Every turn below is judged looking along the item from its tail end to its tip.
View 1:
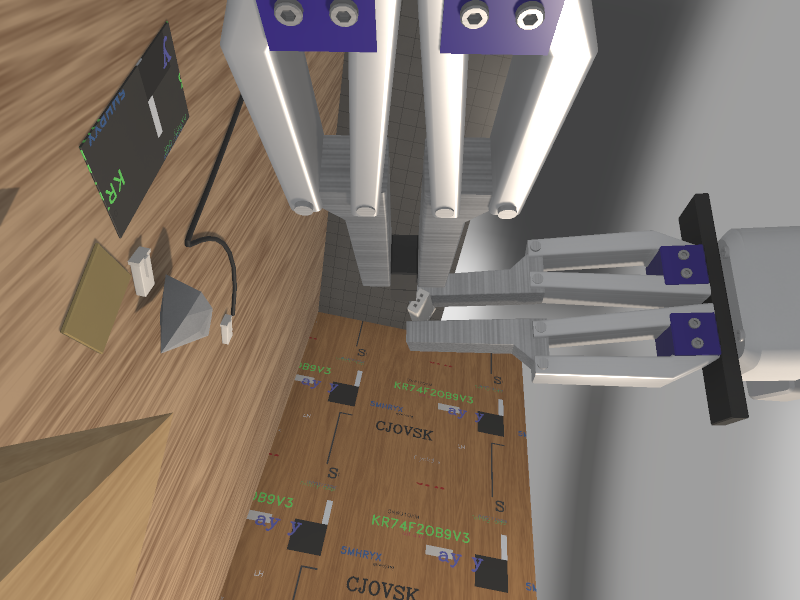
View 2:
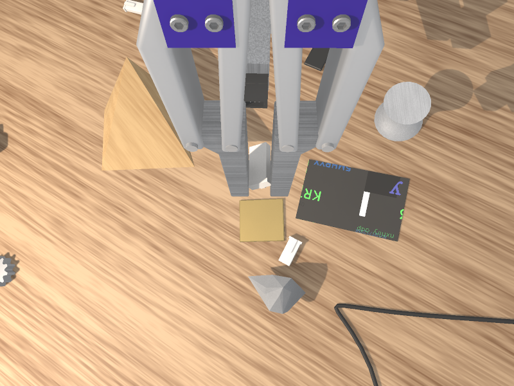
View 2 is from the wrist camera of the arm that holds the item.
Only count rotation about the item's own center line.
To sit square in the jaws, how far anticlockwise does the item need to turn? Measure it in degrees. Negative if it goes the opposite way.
-31

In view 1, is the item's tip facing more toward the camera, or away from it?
toward

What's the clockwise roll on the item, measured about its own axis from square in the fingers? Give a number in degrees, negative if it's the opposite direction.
-31

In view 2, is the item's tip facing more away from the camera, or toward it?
away
